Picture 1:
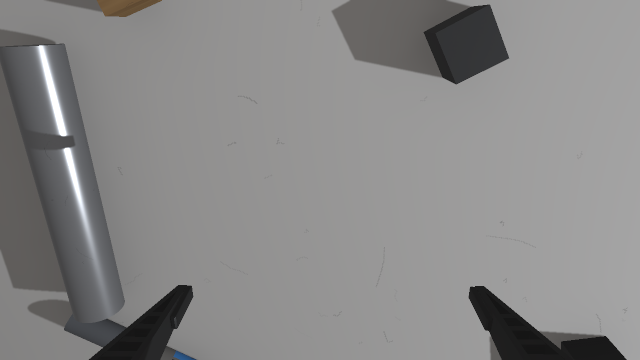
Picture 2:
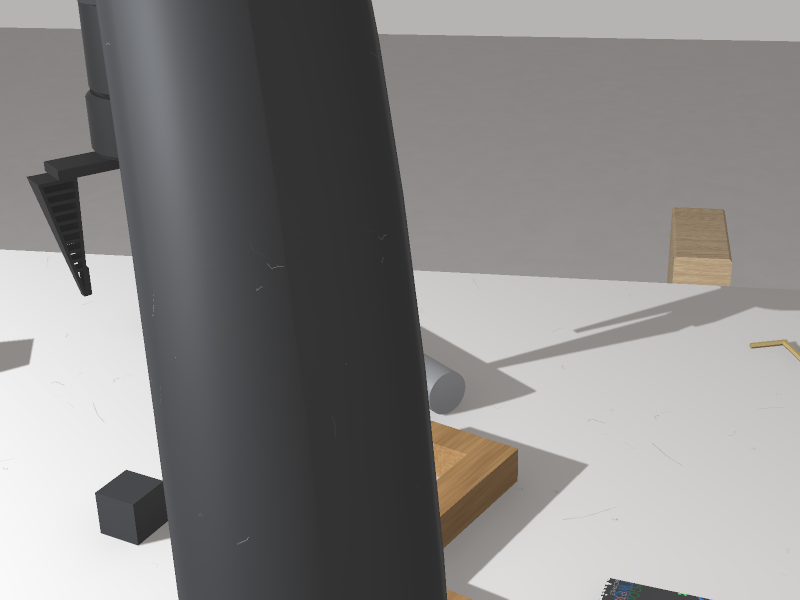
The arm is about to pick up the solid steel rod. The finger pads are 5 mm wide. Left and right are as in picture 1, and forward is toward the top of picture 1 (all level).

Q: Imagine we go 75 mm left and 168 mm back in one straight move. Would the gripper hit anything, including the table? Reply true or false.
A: false
